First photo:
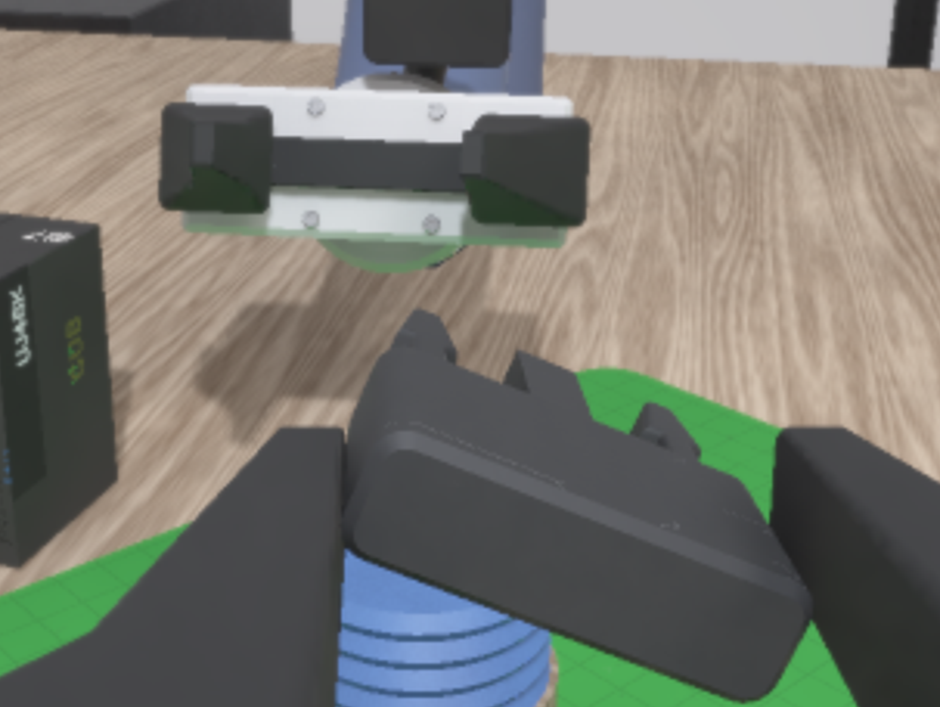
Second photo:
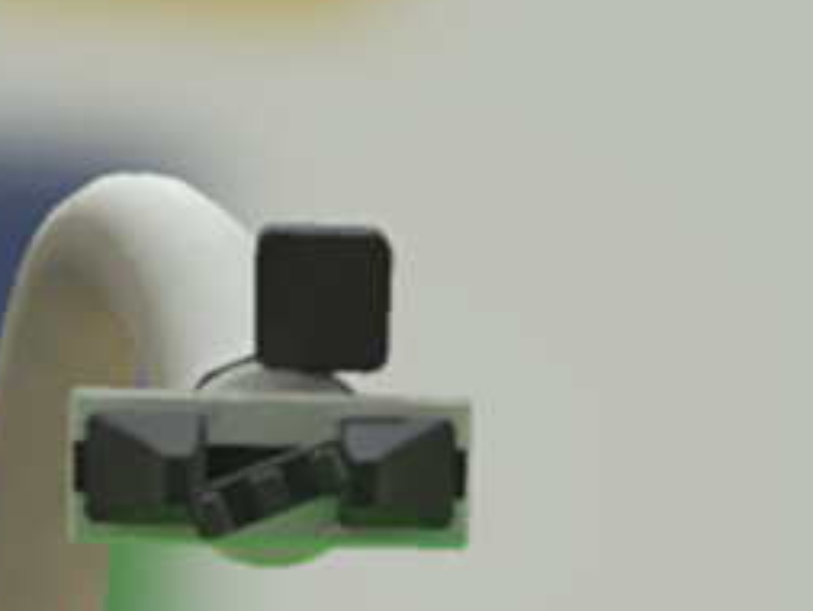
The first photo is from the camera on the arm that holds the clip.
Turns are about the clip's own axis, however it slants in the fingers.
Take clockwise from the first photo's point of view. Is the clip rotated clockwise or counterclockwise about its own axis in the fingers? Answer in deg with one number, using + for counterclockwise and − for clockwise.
-23

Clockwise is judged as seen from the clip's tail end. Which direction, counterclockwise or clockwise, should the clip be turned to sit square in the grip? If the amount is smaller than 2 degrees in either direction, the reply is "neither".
Counterclockwise

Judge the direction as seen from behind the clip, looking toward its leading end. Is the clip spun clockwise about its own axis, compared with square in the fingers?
Yes

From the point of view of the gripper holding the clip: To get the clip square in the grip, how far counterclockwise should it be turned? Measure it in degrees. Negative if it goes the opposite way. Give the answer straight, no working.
23
